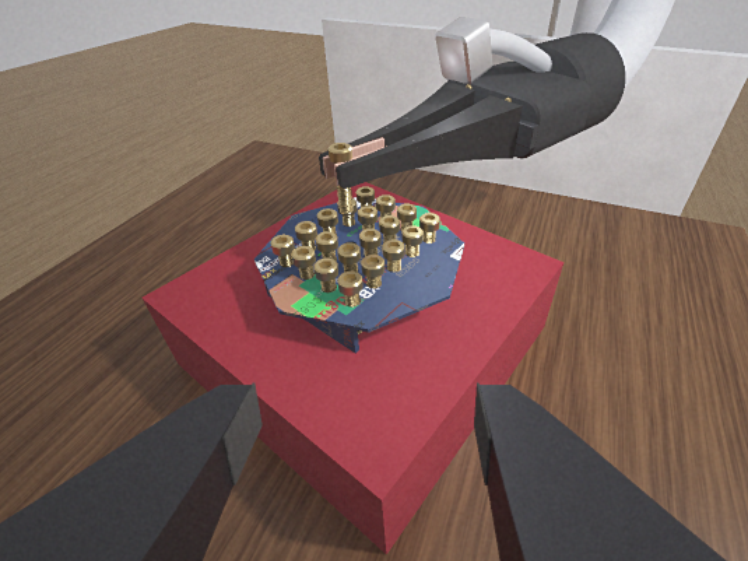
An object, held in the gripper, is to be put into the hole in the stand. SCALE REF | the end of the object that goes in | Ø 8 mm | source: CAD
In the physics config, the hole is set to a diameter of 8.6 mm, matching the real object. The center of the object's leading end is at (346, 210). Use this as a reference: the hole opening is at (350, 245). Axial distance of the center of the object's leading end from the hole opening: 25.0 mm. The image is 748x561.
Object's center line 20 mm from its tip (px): (343, 179)
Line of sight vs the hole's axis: 53°
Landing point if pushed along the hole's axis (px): (350, 245)
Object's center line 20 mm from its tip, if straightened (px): (343, 179)
